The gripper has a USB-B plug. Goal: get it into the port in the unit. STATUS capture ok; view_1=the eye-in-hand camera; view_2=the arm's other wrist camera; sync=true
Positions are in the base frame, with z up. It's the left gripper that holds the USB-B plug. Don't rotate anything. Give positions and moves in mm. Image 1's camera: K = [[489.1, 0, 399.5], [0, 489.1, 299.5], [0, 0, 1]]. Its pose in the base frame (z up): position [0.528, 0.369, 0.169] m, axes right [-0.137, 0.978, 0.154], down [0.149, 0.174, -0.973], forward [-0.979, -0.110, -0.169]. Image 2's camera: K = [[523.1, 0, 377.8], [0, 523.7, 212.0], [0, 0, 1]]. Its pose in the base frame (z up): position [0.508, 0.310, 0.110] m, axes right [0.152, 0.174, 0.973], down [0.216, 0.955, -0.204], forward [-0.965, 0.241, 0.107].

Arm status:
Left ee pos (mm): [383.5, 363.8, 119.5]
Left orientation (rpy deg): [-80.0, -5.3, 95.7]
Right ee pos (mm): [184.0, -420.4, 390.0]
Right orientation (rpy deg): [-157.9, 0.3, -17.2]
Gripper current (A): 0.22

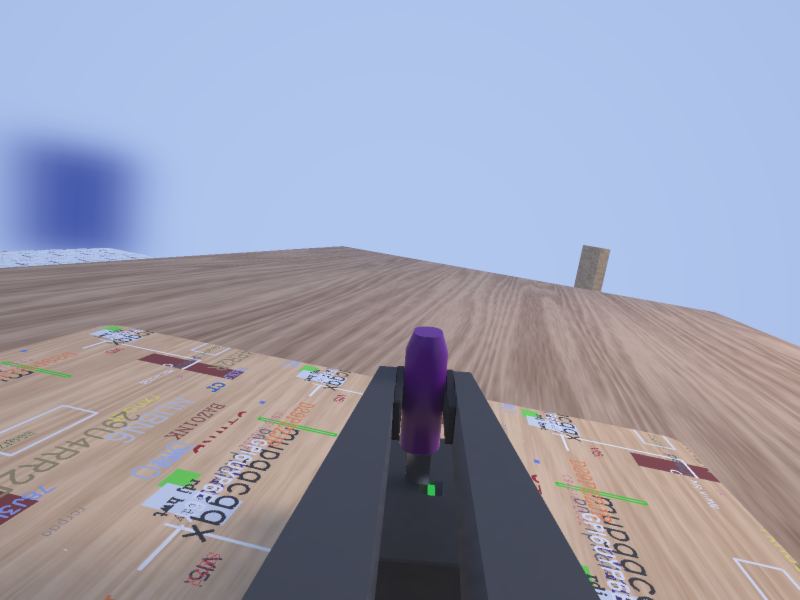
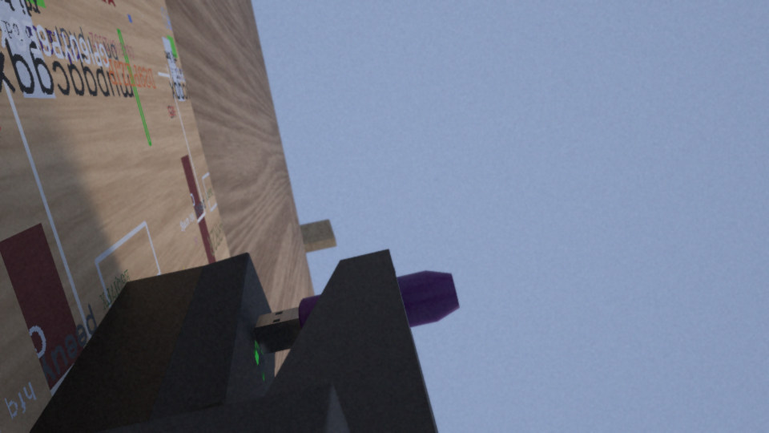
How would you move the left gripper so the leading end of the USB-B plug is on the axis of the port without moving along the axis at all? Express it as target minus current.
[3.0, 5.0, 0.5]
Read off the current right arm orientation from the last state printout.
[-157.9, 0.3, -17.2]
